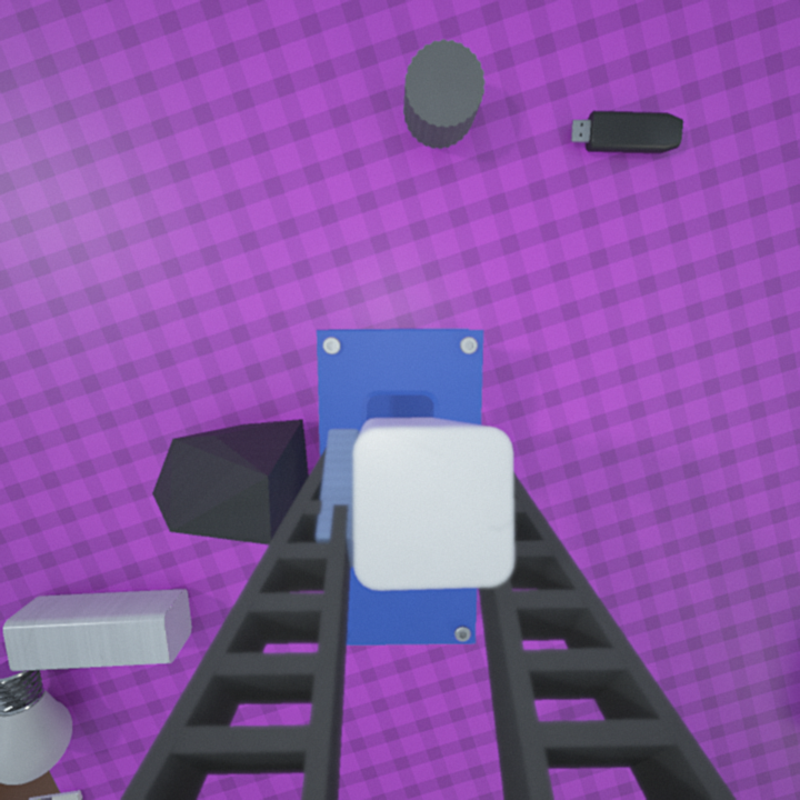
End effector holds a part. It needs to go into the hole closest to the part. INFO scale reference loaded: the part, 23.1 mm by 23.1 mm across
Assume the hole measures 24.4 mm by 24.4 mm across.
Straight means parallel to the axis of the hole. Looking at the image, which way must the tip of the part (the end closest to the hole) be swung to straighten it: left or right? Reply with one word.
right

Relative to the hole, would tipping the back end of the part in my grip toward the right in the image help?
No

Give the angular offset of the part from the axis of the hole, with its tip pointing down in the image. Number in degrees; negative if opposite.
10

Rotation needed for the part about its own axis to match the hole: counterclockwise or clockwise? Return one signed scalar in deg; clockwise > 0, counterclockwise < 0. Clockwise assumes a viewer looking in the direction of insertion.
0

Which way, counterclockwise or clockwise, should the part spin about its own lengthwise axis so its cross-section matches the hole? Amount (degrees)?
0 degrees

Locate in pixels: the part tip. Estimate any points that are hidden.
(403, 459)

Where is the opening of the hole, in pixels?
(400, 428)

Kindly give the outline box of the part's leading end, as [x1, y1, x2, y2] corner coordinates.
[362, 417, 444, 501]

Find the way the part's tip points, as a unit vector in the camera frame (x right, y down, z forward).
[-0.06, 0.02, 1.00]

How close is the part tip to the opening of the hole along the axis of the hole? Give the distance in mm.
Unclear from nearly end-on: roughly 35 to 53 mm. A side view would help.

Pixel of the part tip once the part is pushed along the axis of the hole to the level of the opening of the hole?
(400, 428)
